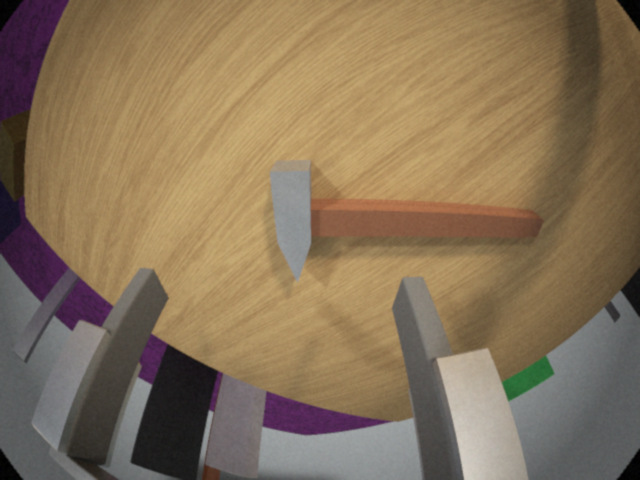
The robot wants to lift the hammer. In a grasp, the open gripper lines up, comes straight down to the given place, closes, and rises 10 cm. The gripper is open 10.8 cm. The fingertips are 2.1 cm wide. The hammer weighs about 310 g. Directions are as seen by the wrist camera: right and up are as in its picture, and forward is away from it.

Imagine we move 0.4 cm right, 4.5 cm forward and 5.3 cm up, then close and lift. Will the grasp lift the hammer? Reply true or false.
true

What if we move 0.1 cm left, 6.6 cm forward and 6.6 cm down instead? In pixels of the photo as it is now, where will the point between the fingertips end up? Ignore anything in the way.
[290, 356]

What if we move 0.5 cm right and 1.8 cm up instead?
[279, 248]

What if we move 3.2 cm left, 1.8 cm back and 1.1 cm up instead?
[178, 267]

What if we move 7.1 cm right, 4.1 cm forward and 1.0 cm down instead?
[400, 291]

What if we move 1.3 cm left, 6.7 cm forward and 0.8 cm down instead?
[270, 281]

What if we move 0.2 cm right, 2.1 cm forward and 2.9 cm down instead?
[282, 334]

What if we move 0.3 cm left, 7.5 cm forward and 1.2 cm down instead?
[286, 285]

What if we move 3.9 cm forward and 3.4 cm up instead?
[282, 218]
